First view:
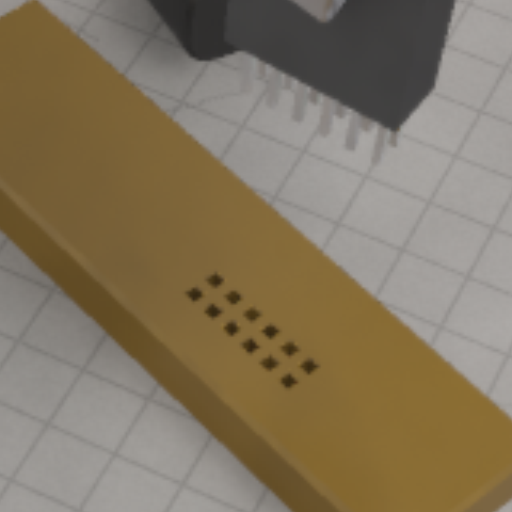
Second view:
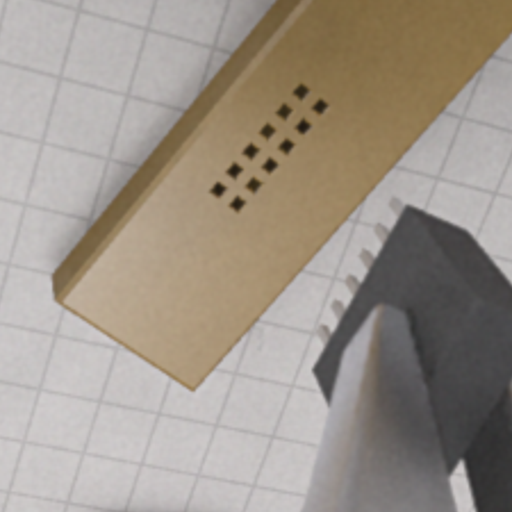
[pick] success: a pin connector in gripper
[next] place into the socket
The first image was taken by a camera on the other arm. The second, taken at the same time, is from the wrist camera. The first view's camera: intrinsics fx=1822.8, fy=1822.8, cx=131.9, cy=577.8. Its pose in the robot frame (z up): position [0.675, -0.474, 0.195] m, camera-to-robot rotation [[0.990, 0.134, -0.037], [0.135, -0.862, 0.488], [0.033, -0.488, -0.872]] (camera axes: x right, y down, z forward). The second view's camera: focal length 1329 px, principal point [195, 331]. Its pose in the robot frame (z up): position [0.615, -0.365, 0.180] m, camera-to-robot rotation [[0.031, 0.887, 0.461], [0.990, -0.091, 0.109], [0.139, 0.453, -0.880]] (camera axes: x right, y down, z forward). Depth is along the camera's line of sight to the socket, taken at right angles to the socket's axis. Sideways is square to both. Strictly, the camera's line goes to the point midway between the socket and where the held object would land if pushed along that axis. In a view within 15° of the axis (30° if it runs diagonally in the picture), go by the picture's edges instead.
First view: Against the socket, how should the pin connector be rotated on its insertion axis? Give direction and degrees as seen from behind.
Clockwise 13.6°
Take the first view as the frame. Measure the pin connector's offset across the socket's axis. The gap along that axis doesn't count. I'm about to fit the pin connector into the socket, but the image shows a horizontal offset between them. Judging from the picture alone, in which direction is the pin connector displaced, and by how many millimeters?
Right, 4 mm.
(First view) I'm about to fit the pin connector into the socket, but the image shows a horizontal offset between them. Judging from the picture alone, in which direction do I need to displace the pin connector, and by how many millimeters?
Left, 4 mm.
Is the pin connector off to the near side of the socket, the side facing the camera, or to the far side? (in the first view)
far
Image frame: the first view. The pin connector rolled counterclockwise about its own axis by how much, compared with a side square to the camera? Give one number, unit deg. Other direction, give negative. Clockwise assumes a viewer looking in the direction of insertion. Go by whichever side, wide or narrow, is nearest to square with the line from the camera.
-25.4
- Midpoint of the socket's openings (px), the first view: [251, 328]
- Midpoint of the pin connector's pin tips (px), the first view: [319, 116]
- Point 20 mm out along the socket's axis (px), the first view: [266, 224]
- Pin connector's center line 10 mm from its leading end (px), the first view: [330, 50]
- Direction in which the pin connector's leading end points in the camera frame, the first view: [-0.03, 0.49, 0.87]
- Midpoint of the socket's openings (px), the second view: [269, 149]
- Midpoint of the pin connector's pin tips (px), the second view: [370, 271]
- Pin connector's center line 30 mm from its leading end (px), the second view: [448, 399]
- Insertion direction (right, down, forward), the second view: [-0.14, -0.45, 0.88]
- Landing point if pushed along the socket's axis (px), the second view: [310, 174]
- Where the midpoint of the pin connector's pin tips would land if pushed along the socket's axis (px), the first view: [288, 297]
